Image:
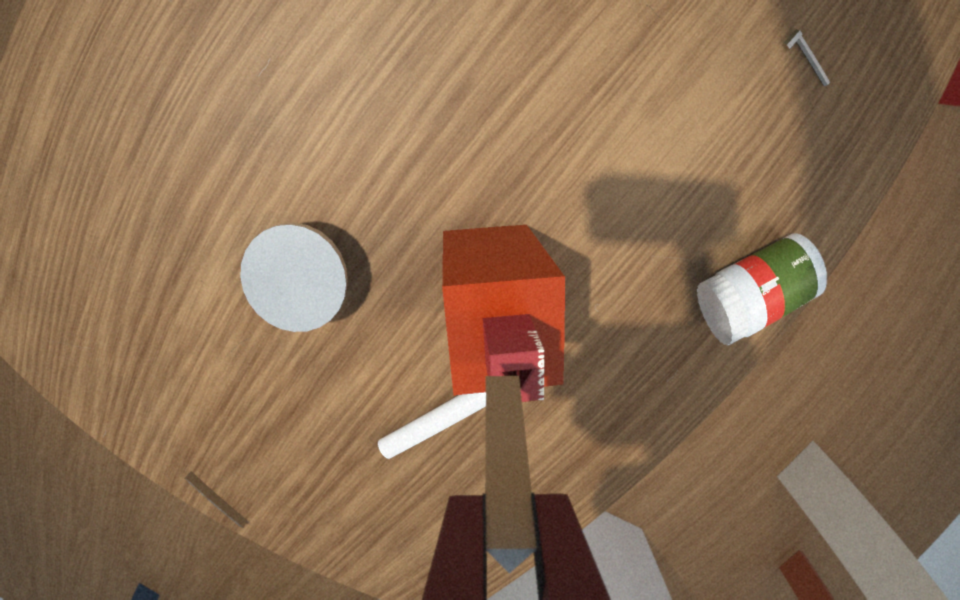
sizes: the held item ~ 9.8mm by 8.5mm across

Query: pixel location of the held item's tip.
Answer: (502, 384)
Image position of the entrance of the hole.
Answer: (517, 379)
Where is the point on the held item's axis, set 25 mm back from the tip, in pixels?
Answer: (504, 436)
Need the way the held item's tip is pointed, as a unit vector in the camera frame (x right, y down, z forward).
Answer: [0.01, -0.38, 0.93]
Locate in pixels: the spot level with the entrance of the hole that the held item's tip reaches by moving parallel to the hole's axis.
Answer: (497, 361)
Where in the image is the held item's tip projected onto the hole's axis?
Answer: (524, 402)
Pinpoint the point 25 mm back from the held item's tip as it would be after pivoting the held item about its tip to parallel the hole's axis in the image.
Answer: (513, 436)
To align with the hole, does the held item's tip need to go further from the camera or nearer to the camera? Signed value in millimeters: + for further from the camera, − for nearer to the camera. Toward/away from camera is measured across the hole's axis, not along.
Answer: 8.3
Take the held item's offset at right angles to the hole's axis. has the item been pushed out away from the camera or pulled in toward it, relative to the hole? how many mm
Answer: pulled in toward the camera, 8.3 mm
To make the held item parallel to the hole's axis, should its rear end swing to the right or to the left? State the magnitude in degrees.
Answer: 5 degrees right
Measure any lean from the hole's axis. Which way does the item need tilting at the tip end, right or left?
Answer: Left
